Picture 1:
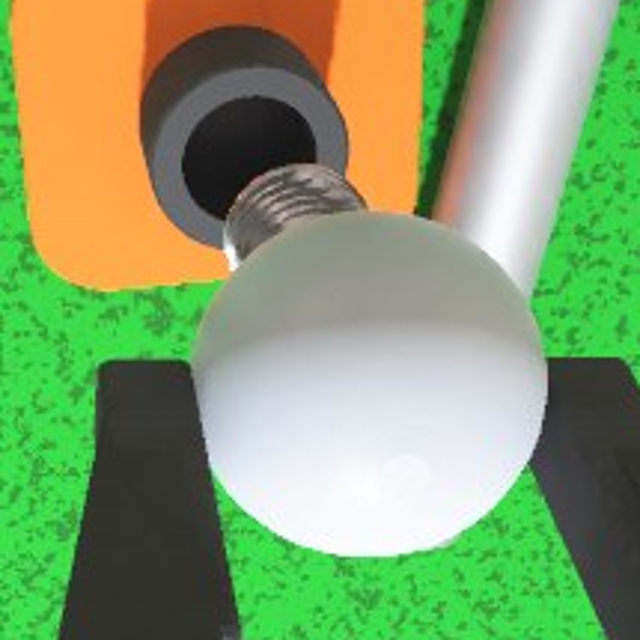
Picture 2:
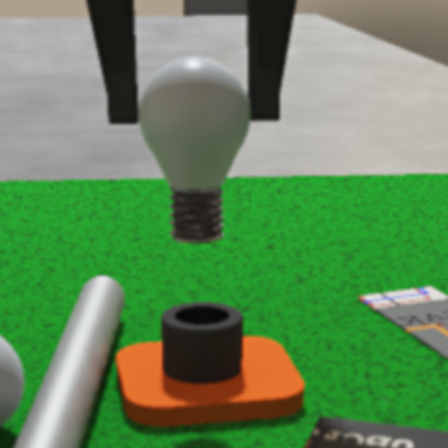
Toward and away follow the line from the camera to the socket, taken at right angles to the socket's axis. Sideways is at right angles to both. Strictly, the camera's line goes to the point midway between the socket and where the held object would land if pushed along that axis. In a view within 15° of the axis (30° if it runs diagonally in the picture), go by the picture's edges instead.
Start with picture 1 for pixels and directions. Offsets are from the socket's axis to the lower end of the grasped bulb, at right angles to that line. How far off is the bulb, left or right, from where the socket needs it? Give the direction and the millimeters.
1.2 mm right

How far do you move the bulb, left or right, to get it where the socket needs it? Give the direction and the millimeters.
1.2 mm left

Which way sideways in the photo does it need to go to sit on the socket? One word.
left

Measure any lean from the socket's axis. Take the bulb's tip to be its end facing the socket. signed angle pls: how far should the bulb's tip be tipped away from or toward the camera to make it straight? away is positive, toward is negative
+2°

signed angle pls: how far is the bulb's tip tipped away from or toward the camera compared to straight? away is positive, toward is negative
-2°

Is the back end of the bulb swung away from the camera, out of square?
Yes
